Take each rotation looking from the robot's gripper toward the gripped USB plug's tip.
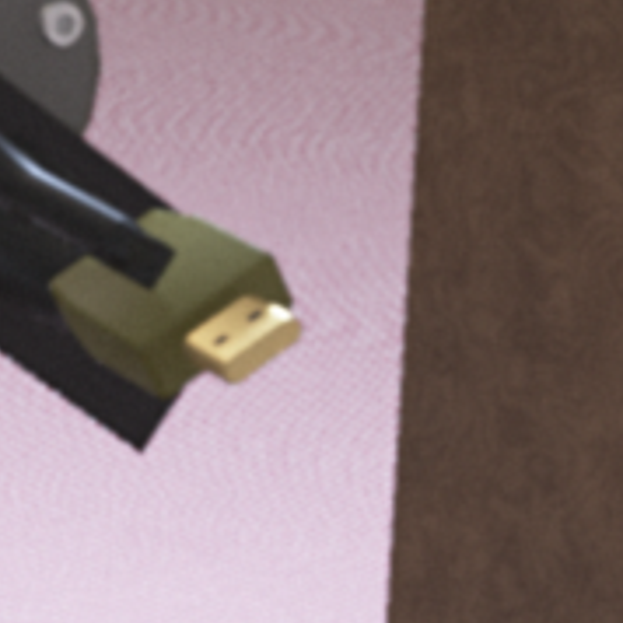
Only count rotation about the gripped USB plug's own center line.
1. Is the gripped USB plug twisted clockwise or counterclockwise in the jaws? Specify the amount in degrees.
Counterclockwise, 25°

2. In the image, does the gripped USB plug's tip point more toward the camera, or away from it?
Toward

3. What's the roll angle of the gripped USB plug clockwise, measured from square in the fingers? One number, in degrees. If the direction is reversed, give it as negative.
-25
